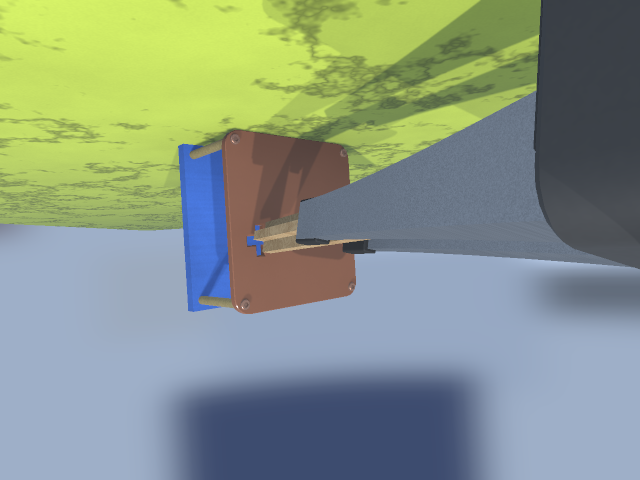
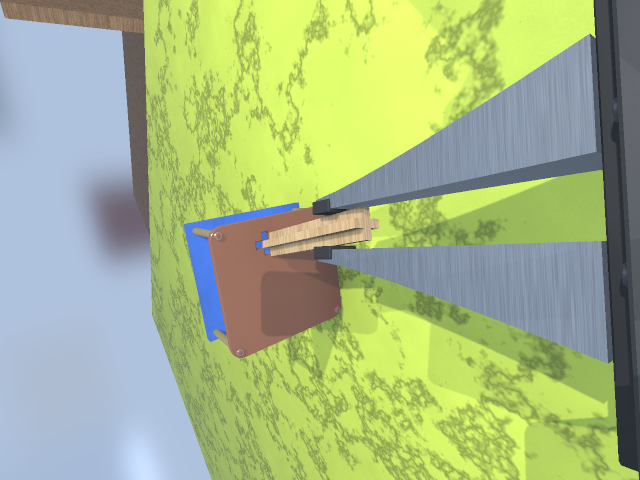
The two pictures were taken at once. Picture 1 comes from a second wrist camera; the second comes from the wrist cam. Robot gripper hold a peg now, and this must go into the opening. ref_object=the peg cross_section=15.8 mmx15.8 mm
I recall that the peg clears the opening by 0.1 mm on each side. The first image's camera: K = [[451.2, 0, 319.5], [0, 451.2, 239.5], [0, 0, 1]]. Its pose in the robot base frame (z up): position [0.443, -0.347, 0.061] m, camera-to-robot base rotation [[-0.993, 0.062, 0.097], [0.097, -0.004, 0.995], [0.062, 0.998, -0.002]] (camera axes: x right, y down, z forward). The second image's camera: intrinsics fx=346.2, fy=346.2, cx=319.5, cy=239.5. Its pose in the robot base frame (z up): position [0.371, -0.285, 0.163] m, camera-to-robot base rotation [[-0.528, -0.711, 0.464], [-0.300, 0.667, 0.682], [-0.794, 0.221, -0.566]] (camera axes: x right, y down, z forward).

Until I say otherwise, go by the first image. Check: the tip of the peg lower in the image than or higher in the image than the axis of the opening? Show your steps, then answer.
Tip at [268, 237], opening at [260, 240]
Gap along the axis ≈ 6.8 mm
Pushed straight in, it lands at [260, 238]
Its miss has a component of 1.8 px toward the top of the picture
Scale that way ≈ 1.88 px/mm
Offset = 1.8 / 1.88 = 1.0 mm
Answer: Higher

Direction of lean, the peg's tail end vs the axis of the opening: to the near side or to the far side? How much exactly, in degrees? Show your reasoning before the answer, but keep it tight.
Tip at [268, 237]
20 mm back along its center line: [285, 234]
If it were straight, that would be at [292, 235]
The difference has a component of 6.4 px to the near side
At about 1.6 px/mm, that's 6.4 / 1.6 = 4.0 mm
Its tail end leans asin(4.0 / 20) = 12° that way, so its tip points to the far side
Answer: Near side, 12 deg

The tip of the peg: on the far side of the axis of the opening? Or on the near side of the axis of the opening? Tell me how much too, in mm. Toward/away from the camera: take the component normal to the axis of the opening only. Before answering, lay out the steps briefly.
The first image: tip at [268, 237], opening at [260, 240]
The second image: tip at [273, 244], opening at [267, 243]
Let g be the gap along the axis, d the offset away from the first image's camera, and s the offset downward in the first image
s ≈ -0.9 mm
In the first image it looks 4.0 mm out along the axis: 0.58 g + 0.82 d = 4.0
In the second image it looks -0.3 mm across the axis (down is positive): 0.91 d + 0.42 s = -0.3
Solving: g = 6.8 mm, d = 0.1 mm
Answer: Far side, 0.1 mm

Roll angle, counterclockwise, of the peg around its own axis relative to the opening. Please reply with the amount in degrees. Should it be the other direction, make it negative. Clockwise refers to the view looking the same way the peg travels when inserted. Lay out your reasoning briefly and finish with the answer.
Across its tip, its midline runs from [266, 252] to [269, 222]
Matched to the opening, that would run from [269, 252] to [266, 222]
So it's rolled about 12° clockwise
Answer: -12

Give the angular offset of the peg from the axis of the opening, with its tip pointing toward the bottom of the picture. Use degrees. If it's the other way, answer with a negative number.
3

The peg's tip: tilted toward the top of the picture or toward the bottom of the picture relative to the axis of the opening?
Down

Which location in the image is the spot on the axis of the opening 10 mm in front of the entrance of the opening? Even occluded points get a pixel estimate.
[271, 239]

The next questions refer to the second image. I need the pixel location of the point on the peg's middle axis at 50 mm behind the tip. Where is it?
[317, 234]

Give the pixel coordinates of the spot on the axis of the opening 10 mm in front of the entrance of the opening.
[274, 245]

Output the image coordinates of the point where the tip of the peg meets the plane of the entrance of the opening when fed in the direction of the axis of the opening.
[268, 243]
